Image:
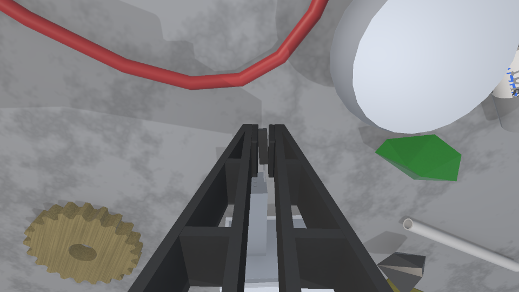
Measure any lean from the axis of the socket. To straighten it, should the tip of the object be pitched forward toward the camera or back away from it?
The tip should be pitched back away from the camera.

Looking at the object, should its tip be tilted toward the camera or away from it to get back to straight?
away

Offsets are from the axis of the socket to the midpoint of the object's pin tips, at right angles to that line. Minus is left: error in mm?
4.0 mm

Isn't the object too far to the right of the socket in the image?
Yes

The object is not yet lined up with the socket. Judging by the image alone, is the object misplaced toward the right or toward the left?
Toward the right

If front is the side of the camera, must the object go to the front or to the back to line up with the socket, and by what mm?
To the back, 4.3 mm.

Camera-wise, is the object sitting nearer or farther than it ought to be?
nearer

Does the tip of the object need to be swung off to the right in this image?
No.

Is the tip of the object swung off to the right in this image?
Yes.
